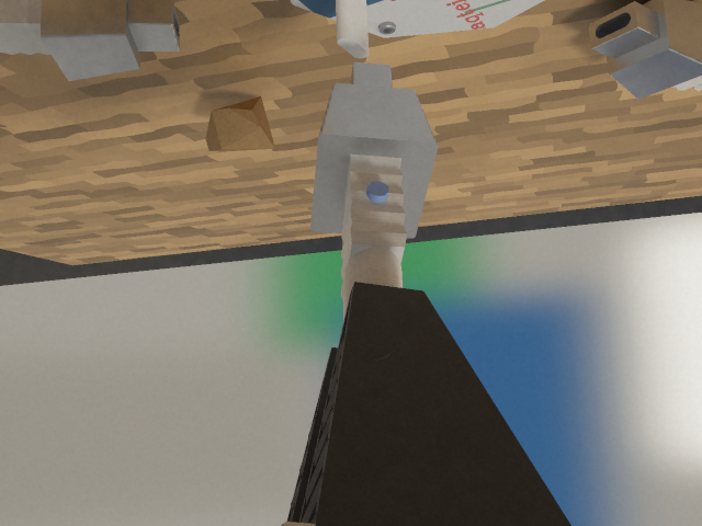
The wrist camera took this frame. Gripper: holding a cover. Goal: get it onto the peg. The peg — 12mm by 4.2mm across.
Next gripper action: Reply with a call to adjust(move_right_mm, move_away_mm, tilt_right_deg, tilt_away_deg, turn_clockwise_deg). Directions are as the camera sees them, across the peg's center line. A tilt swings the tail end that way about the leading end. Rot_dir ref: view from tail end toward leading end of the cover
adjust(-3.0, 1.1, 1, 30, -35)

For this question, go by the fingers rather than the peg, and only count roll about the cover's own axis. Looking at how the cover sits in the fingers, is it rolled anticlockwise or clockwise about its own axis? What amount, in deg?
6 degrees anticlockwise
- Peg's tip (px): (353,48)
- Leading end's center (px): (367,92)
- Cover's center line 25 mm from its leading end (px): (369,160)
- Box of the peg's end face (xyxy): [337, 38, 369, 58]
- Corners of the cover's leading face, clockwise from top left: (352,61), (391,64), (381,121), (346,118)
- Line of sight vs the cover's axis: 36 degrees
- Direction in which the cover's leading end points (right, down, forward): [0.00, -0.76, 0.65]
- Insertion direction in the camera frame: [-0.04, -0.98, 0.18]

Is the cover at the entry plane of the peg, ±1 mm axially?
No
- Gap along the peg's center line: 12.3 mm
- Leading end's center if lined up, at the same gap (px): (355,95)
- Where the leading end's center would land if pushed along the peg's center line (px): (365,45)
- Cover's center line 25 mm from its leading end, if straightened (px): (372,191)
